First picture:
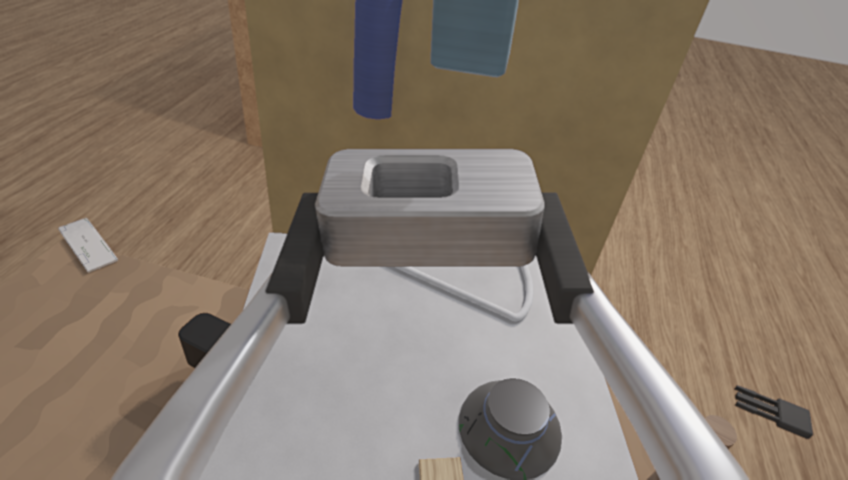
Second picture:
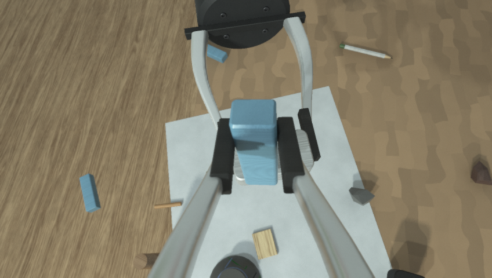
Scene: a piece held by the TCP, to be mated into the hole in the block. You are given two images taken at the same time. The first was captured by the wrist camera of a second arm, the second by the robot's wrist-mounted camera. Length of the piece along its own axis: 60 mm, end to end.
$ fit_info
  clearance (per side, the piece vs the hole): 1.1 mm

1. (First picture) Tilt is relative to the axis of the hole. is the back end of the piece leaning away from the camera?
no
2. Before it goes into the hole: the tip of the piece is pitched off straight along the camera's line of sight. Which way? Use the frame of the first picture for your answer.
Away from the lens
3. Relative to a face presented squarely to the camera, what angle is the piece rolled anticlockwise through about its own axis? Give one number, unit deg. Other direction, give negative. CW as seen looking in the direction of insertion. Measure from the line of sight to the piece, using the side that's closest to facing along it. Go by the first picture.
-6
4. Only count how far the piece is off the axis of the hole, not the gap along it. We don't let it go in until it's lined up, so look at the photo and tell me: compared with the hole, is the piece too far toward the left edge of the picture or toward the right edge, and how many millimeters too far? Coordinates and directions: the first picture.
Toward the right edge, 14 mm
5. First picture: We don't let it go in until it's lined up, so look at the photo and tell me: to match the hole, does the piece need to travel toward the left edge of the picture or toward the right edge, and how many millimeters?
Toward the left edge, 14 mm
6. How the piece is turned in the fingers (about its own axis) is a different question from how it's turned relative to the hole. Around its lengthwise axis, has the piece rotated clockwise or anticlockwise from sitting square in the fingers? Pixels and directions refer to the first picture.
Clockwise
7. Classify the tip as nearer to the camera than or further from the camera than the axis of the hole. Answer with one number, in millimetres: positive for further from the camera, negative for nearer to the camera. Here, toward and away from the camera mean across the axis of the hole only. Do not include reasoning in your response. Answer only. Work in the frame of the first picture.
17
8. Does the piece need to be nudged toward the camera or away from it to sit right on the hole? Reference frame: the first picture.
Toward it
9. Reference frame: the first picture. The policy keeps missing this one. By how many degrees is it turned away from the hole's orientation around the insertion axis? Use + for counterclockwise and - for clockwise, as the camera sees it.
-12°
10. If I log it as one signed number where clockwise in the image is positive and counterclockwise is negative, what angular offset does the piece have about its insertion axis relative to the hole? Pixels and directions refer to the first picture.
12°
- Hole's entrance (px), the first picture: (410, 175)
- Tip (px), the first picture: (470, 60)
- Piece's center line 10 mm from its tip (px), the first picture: (474, 19)
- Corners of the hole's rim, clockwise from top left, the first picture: (372, 158), (451, 158), (453, 194), (366, 194)
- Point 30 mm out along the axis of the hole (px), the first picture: (407, 51)
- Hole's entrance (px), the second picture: (278, 153)
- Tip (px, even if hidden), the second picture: (261, 173)
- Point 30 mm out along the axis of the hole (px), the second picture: (282, 136)
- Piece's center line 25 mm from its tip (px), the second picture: (258, 153)
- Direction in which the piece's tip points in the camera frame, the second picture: [0.09, 0.52, 0.85]
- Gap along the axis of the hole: 22 mm
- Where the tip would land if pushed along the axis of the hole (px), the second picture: (261, 183)
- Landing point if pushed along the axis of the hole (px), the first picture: (466, 140)
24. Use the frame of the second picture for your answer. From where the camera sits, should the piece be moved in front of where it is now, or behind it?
behind
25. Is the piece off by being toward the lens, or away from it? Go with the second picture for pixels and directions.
Toward the lens, 21 mm.
